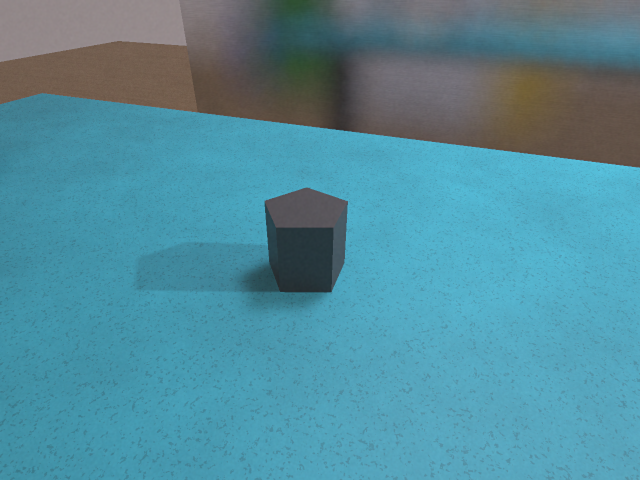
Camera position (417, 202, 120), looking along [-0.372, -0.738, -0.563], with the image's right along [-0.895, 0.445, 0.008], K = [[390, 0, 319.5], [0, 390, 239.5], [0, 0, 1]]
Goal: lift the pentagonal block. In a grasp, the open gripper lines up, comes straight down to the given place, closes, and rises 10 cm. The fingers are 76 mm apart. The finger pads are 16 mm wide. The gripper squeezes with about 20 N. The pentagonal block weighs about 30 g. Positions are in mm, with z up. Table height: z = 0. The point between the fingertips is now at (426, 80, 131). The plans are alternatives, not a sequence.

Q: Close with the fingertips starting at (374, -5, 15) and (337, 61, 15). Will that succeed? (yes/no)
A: no

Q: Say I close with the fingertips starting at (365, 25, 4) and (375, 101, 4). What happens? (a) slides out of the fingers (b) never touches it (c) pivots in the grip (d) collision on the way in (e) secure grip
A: e

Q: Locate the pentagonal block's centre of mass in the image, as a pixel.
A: (306, 240)

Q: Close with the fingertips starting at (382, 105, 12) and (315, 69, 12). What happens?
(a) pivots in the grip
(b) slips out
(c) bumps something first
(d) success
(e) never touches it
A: b

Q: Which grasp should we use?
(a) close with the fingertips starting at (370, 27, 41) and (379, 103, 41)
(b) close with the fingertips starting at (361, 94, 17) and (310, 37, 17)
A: (b)

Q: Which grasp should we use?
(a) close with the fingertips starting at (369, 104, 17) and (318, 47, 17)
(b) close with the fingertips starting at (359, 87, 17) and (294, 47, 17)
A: (a)
